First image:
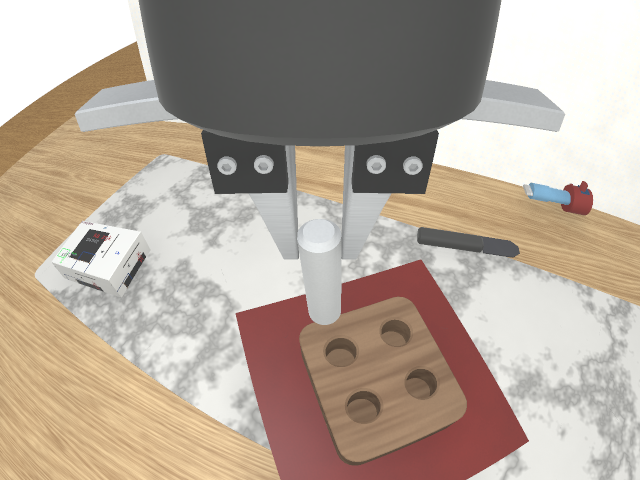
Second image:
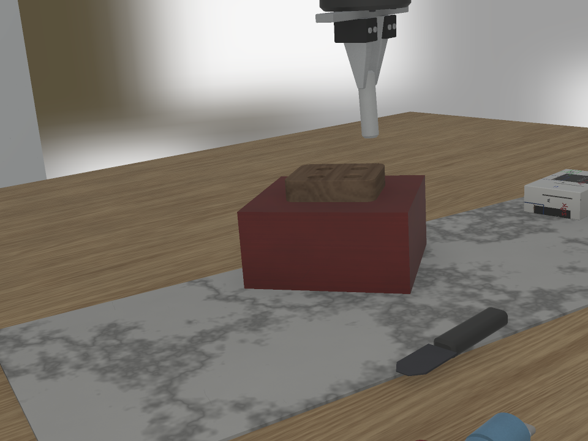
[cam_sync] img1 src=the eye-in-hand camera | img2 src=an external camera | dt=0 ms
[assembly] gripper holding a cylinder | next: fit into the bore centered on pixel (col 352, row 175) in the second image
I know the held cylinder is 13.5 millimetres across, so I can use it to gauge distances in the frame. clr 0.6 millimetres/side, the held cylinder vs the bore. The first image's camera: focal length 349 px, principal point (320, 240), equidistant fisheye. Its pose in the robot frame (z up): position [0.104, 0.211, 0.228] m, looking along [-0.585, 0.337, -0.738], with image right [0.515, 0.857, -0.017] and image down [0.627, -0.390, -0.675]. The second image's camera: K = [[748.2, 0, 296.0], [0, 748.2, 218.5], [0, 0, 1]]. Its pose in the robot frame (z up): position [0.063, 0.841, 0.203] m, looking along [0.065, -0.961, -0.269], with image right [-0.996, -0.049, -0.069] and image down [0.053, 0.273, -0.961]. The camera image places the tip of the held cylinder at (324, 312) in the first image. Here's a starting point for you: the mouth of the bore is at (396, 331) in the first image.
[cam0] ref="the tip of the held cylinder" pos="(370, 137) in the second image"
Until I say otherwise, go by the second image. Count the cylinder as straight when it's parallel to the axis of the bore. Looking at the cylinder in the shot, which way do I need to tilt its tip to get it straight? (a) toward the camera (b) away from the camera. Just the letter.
b
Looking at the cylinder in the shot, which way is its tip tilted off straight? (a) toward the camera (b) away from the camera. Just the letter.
a
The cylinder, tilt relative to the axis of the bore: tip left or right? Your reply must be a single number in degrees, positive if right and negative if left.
2
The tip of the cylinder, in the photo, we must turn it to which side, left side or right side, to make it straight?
left
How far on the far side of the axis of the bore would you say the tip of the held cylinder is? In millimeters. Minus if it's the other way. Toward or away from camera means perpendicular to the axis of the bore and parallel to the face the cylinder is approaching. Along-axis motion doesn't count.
31.0
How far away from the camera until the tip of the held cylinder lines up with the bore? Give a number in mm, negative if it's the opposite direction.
-31.0
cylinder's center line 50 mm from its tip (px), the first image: (319, 235)
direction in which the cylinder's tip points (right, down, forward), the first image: [0.05, 0.63, 0.77]
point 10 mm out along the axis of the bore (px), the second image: (352, 162)
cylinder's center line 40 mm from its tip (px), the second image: (366, 86)
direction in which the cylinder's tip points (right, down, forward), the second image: [0.10, 0.97, 0.22]
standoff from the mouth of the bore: 23.4 mm
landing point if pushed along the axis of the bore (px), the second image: (371, 166)
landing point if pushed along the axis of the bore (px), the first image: (325, 337)
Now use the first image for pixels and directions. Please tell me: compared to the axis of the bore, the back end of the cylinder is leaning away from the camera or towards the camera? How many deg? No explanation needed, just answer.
towards, 3 degrees
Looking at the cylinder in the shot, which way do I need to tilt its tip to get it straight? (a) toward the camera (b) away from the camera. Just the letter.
a
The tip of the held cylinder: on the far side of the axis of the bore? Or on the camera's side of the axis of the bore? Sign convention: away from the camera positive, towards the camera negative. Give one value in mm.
-9.6
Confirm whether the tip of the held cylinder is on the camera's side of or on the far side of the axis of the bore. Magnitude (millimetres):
camera's side, 9.6 mm
